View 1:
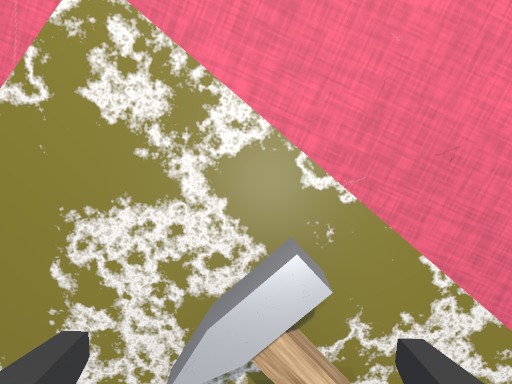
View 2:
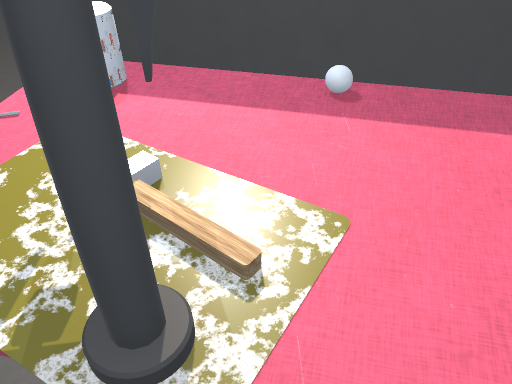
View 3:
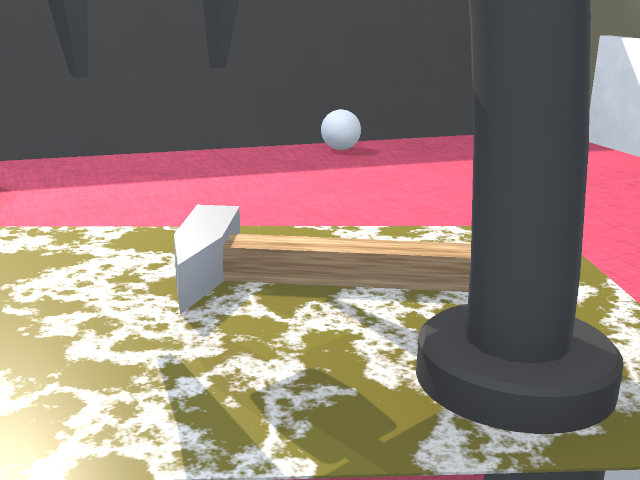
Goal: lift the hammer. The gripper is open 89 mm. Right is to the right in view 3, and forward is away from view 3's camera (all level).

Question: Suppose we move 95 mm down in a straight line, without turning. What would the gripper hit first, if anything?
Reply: Nothing
